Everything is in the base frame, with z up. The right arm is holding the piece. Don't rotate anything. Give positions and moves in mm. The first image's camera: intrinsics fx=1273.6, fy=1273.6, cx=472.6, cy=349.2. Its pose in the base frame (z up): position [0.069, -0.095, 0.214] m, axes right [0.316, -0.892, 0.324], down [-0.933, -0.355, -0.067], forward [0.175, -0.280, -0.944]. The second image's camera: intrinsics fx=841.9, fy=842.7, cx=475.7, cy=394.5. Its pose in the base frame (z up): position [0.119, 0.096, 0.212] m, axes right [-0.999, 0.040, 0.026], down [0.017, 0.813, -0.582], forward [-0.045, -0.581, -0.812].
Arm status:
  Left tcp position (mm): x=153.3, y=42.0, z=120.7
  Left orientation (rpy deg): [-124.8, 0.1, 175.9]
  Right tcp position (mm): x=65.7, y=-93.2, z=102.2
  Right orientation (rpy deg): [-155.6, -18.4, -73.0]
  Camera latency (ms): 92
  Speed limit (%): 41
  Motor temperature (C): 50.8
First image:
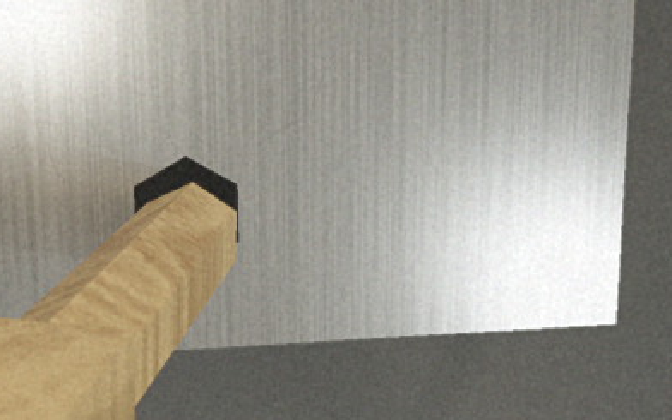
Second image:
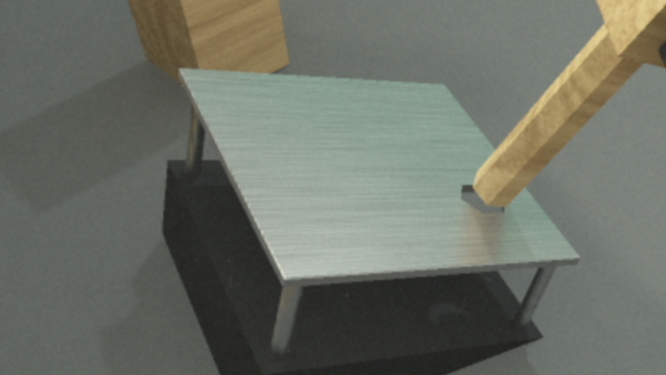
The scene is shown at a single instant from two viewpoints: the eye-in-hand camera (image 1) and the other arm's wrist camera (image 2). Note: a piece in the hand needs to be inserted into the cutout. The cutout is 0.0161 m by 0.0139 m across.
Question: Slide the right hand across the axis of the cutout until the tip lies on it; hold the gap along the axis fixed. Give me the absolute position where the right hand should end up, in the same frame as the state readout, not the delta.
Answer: x=67.1, y=-92.2, z=102.8
